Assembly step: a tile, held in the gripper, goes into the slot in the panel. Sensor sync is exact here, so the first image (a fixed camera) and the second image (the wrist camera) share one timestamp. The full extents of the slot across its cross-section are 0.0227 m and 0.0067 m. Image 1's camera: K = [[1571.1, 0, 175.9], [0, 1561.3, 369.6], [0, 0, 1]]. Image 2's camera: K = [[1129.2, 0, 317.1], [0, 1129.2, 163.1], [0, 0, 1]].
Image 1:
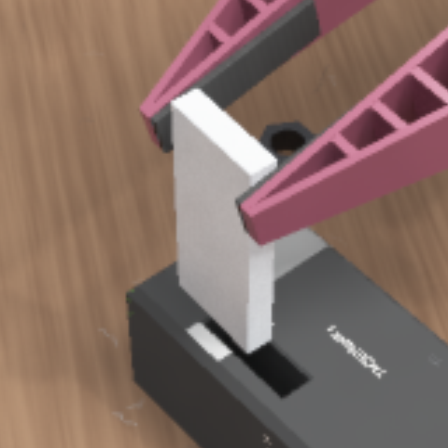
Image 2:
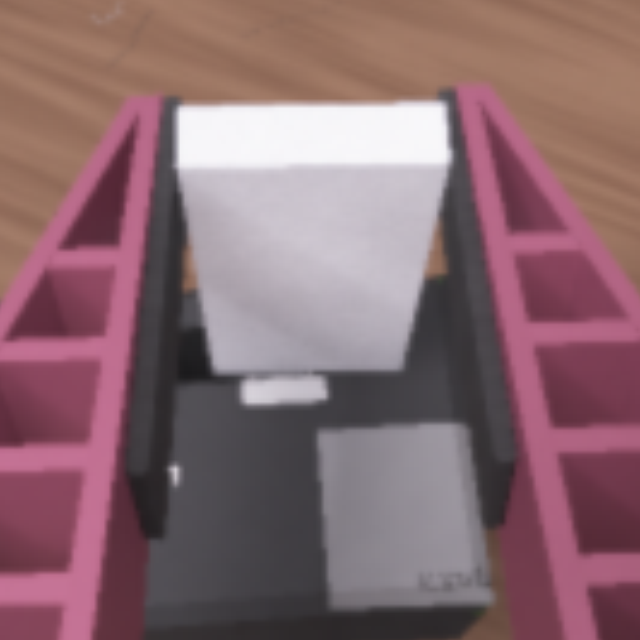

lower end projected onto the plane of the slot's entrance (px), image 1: x=224, y=315
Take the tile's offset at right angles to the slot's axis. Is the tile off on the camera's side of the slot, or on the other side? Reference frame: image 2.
the camera's side
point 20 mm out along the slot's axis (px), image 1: x=257, y=280
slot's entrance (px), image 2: x=220, y=351
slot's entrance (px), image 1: x=255, y=350
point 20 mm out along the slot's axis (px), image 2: x=209, y=281
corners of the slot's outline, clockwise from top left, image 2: x=123, y=330, x=315, y=318, x=319, y=373, x=122, y=385
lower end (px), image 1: x=224, y=311
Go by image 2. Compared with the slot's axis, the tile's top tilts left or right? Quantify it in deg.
0.0 deg
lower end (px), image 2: x=307, y=349
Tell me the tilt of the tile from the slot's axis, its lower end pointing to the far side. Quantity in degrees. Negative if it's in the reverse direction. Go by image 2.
0.0
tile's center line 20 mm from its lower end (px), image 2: x=309, y=278
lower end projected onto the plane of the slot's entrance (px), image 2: x=307, y=353
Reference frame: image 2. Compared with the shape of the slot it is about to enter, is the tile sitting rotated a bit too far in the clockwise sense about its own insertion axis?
Yes
